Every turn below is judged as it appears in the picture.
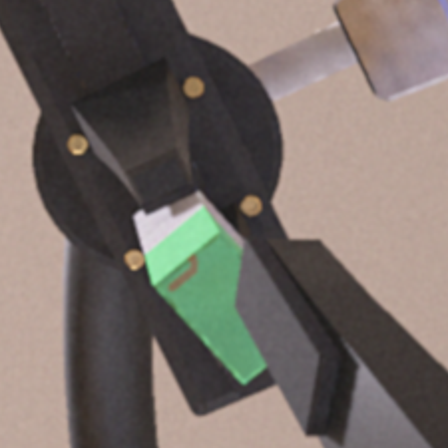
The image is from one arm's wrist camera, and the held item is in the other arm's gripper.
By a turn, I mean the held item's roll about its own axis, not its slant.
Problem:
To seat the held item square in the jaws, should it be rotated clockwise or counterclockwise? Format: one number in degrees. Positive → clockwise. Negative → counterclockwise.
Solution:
15
